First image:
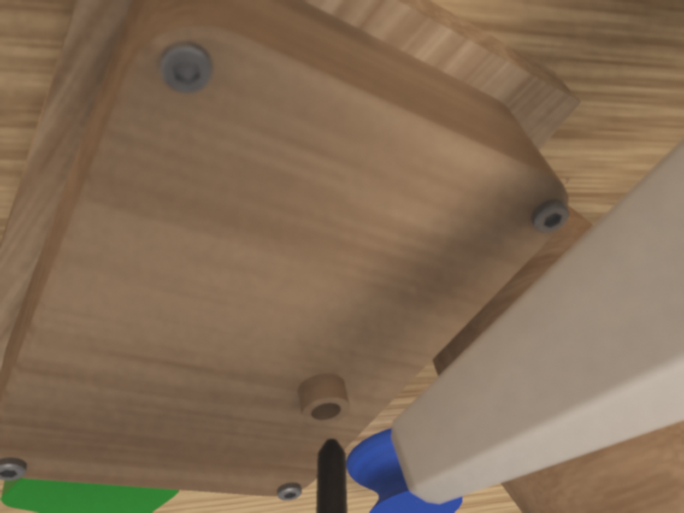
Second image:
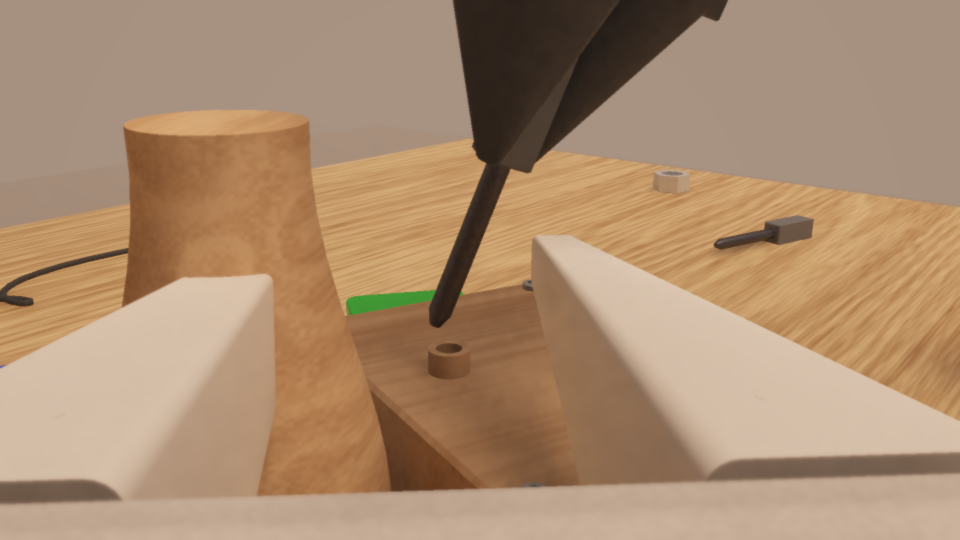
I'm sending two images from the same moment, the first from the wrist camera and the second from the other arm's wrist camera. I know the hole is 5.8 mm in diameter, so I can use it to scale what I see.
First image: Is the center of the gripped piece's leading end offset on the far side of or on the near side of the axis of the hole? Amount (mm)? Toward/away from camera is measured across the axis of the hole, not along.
Far side, 4 mm
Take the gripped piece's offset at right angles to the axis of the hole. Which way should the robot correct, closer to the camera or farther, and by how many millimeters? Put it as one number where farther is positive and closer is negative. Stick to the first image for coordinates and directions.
-4 mm
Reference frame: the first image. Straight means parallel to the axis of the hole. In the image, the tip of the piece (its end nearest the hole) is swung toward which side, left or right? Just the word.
right
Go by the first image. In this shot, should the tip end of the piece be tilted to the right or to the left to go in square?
It should be tilted to the left.
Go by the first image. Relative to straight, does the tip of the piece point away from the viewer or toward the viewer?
away
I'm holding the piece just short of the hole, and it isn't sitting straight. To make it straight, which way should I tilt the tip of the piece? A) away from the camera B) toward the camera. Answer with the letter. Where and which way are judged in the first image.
B
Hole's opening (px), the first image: (326, 411)
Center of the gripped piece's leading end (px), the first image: (331, 443)
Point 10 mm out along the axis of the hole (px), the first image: (335, 459)
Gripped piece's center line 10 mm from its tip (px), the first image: (331, 484)
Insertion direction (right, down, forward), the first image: [-0.19, -0.69, 0.70]
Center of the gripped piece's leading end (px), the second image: (434, 324)
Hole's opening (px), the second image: (449, 348)
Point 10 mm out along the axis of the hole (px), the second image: (449, 305)
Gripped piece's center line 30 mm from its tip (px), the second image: (485, 199)
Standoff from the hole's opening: 5 mm
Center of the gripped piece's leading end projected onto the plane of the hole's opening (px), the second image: (434, 345)
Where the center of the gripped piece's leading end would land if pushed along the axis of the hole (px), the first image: (327, 421)
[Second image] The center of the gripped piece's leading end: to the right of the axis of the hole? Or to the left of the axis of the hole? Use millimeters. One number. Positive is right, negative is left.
-3
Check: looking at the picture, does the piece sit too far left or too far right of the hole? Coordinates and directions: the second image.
Too far left
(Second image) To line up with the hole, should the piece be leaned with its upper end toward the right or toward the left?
Its upper end should be leaned toward the left.
